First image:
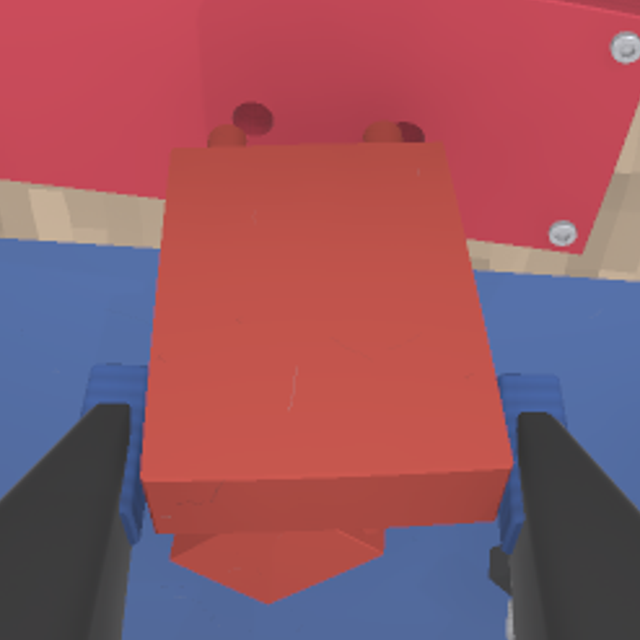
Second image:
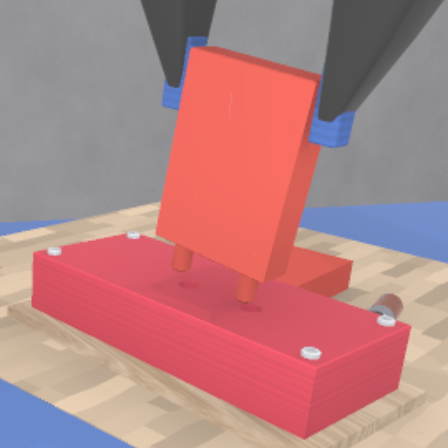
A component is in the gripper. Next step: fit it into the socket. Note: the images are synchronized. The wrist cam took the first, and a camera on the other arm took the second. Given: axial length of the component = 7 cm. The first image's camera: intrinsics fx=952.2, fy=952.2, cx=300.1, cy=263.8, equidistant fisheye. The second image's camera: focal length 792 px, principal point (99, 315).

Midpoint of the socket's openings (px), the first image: (328, 129)
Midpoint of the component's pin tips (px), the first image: (304, 135)
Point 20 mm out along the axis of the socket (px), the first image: (318, 206)
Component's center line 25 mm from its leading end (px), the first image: (311, 239)
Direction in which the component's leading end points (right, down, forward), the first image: [-0.03, -0.71, 0.71]
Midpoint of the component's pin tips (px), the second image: (211, 283)
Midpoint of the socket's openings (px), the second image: (218, 296)
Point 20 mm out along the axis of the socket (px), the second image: (225, 235)
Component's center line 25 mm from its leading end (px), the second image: (228, 210)
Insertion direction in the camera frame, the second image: [-0.05, 0.93, 0.37]
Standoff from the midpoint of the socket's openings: 3.1 mm
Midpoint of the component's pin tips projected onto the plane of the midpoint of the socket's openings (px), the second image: (210, 292)
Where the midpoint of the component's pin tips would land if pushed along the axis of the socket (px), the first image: (306, 124)

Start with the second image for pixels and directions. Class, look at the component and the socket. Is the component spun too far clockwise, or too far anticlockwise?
anticlockwise

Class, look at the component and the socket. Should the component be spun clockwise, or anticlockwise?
clockwise

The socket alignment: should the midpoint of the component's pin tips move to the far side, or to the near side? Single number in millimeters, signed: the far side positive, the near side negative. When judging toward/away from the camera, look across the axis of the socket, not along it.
-2.5

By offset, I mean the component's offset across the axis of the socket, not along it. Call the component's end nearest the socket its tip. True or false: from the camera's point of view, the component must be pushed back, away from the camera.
False

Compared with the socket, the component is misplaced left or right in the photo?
Left

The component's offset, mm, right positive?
-2.8 mm

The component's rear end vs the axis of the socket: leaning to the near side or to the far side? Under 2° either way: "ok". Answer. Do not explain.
Near side

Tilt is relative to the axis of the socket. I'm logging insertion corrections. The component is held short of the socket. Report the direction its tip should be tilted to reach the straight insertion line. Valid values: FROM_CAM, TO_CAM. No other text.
TO_CAM

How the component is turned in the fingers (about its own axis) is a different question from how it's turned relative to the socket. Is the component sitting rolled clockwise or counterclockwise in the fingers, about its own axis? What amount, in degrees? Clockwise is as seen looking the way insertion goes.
0°

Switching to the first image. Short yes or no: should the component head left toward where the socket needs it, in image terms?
No

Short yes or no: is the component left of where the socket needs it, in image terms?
Yes
